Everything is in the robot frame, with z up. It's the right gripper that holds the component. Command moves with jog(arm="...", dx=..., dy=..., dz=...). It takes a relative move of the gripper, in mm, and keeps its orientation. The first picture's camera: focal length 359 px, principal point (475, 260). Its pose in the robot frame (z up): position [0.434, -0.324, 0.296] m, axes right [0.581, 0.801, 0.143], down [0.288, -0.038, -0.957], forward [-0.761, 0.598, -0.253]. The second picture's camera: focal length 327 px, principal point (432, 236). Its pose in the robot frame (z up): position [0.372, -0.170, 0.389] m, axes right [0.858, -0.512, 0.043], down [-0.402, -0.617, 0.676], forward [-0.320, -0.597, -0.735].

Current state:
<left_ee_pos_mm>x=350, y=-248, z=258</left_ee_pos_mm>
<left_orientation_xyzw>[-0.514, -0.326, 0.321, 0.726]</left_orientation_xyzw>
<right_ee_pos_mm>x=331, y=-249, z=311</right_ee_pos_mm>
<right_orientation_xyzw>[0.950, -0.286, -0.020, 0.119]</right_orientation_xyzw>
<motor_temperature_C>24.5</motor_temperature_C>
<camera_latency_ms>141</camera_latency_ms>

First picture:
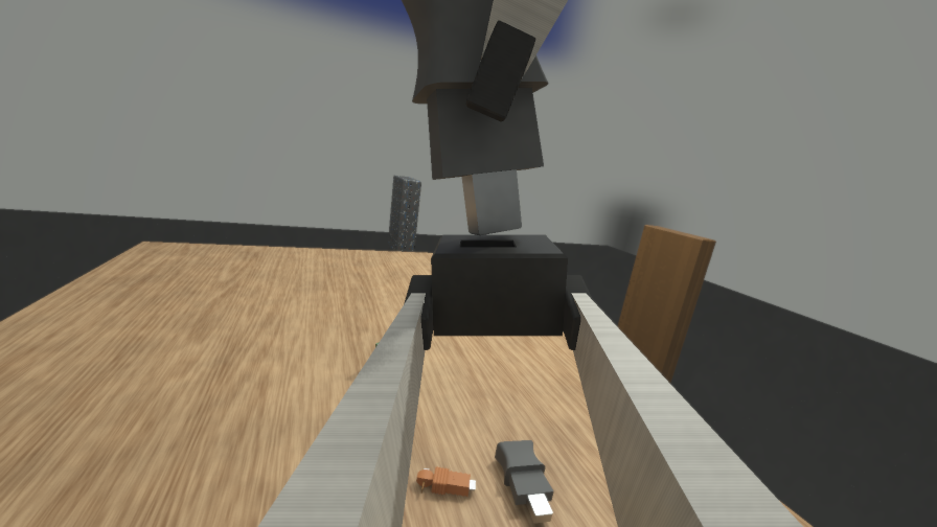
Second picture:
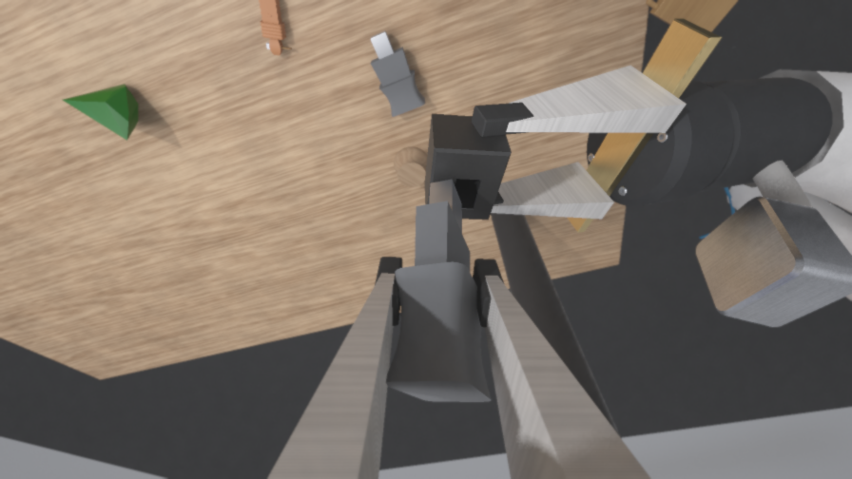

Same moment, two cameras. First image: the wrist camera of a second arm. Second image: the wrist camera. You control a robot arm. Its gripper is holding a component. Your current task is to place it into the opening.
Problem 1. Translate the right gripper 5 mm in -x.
jog(arm="right", dx=-5, dy=0, dz=0)
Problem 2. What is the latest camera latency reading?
141 ms
